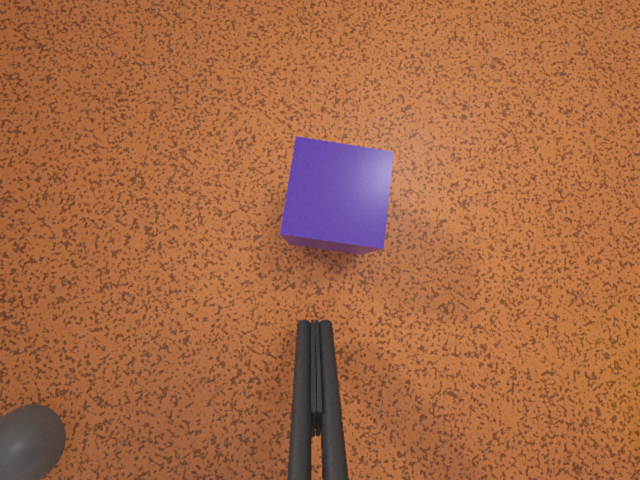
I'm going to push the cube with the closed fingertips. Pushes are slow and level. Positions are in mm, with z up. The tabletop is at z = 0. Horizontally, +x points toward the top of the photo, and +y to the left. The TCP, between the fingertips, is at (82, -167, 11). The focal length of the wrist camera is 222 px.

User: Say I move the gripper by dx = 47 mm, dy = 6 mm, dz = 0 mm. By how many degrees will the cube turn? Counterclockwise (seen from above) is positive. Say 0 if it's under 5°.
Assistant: -21

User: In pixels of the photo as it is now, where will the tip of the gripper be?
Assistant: (302, 226)

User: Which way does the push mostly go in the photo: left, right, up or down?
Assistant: up

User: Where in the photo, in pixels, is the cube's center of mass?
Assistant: (333, 205)

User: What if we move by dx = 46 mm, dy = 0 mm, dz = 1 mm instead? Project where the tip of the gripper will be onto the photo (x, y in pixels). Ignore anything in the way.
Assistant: (314, 228)
